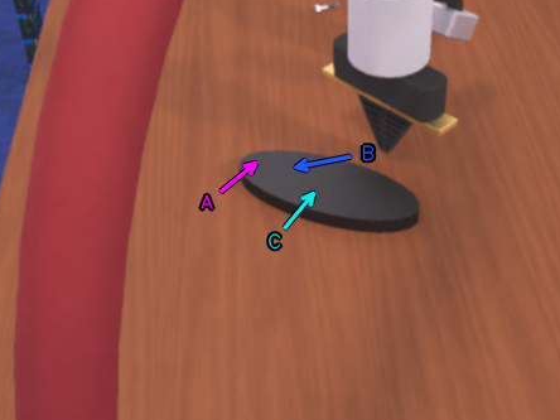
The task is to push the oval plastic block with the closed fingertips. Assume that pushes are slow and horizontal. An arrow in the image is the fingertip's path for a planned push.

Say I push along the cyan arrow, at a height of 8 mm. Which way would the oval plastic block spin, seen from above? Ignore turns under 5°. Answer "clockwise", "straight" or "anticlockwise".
clockwise
